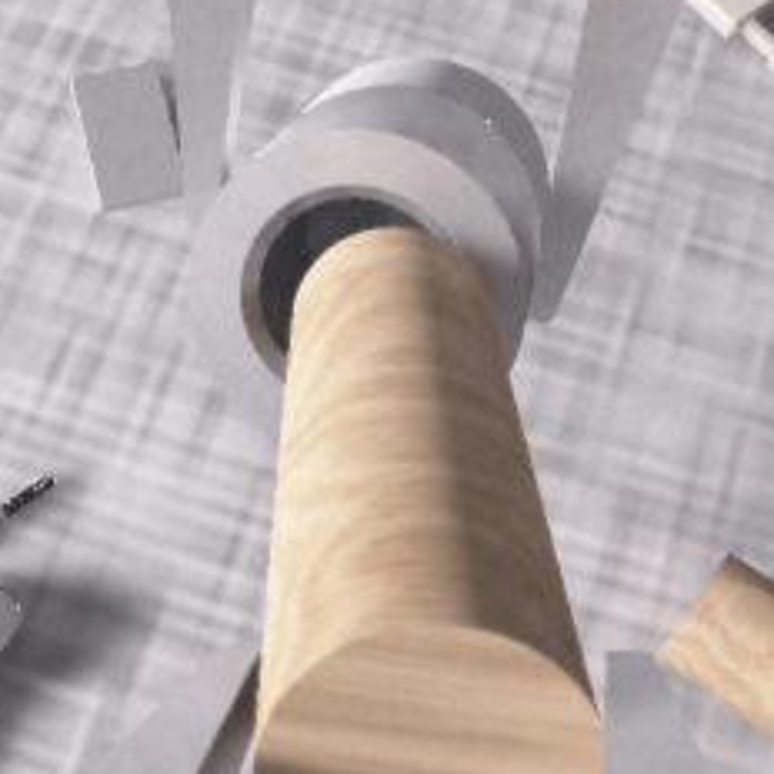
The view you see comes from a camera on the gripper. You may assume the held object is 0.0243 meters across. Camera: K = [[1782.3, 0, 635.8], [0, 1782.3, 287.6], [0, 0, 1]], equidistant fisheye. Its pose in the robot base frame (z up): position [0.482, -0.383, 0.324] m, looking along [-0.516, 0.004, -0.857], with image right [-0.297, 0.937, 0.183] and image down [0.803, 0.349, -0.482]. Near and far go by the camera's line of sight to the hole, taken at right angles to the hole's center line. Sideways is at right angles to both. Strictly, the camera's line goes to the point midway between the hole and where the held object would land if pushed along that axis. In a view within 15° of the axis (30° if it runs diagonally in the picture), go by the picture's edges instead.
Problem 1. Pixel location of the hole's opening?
(354, 299)

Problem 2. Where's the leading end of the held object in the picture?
(392, 324)

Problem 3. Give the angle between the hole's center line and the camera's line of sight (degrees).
18

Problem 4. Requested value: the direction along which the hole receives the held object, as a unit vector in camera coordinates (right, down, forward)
[0.00, -0.26, 0.97]

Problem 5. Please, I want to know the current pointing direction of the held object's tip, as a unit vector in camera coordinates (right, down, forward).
[-0.15, -0.28, 0.95]

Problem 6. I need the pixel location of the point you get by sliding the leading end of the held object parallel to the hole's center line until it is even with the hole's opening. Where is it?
(394, 320)

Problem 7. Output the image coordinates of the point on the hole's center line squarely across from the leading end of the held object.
(351, 304)

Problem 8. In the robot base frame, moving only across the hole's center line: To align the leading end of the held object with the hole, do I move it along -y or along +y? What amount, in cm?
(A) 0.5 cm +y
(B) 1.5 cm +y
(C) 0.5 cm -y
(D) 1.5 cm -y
C

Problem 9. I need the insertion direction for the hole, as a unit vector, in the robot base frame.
[-0.70, -0.09, -0.70]

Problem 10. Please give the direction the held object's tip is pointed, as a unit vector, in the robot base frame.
[-0.67, -0.24, -0.70]

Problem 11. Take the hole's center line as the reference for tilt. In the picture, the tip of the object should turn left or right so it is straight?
right

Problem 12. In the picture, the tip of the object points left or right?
left
